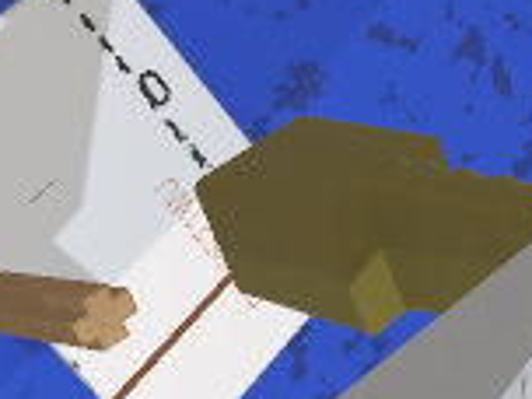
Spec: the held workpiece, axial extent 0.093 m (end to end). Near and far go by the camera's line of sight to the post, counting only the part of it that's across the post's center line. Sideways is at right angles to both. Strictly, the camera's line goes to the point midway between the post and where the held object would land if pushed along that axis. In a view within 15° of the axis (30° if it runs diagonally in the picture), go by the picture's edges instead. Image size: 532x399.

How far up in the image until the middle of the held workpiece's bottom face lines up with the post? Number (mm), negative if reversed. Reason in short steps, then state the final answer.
Leading end at (271, 201), post at (107, 318)
Gap along the axis ≈ 23.3 mm
Pushed straight on, it lands at (145, 196)
Its miss has a component of 126.6 px up in the image
Scale that way ≈ 11.36 px/mm
Offset = 126.6 / 11.36 = 11.1 mm
So: -11.1
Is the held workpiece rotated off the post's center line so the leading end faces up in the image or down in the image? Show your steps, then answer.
Leading end at (271, 201)
30 mm back along its center line: (473, 249)
If it were straight, that would be at (481, 210)
The difference has a component of 40.0 px down in the image
At about 14.11 px/mm, that's 40.0 / 14.11 = 2.8 mm
Its rear end leans asin(2.8 / 30) = 5° that way, so its leading end points up in the image
So: Up
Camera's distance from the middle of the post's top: 16.5 cm
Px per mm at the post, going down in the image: 11.8
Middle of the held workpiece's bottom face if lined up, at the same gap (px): (234, 337)
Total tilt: 5°
